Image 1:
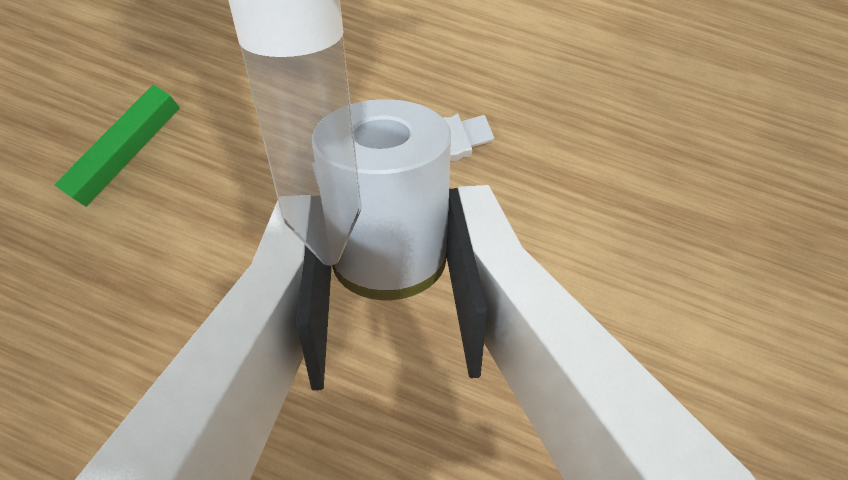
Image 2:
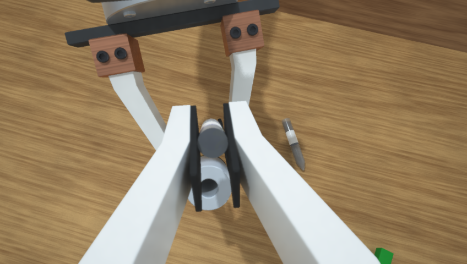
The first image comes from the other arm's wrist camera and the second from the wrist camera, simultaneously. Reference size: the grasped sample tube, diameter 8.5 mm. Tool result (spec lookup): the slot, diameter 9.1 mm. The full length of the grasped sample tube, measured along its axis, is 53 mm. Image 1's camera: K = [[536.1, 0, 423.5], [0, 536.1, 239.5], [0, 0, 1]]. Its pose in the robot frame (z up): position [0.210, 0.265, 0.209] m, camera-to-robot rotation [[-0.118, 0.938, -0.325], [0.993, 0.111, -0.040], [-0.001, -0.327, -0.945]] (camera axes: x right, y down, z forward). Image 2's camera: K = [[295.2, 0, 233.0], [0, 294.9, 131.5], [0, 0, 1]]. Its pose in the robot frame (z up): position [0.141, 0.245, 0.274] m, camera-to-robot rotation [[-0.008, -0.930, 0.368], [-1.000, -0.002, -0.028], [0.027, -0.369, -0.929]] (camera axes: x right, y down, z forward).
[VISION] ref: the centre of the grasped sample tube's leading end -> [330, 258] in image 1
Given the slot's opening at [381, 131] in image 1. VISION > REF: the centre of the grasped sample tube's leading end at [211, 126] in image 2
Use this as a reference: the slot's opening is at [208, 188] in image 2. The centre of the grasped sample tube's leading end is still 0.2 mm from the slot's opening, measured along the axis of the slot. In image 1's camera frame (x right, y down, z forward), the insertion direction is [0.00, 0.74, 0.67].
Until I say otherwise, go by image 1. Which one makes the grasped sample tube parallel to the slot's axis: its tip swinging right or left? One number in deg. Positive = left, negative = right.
0
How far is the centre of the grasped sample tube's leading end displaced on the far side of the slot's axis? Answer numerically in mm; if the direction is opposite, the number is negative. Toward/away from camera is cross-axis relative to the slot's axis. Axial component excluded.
-27.9
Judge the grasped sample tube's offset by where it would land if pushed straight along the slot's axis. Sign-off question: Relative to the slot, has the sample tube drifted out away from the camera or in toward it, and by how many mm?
In toward the camera, 27.9 mm
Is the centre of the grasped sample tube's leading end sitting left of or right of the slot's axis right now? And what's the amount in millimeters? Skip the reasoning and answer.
Left, 8.5 mm
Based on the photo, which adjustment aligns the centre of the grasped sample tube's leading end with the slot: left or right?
Right
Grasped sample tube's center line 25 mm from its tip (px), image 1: [294, 53]
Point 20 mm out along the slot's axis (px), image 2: [208, 203]
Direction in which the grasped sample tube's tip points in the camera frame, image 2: [-0.08, -0.10, 0.99]
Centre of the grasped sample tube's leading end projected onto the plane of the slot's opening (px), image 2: [211, 126]
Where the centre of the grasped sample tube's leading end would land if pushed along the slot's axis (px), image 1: [330, 259]
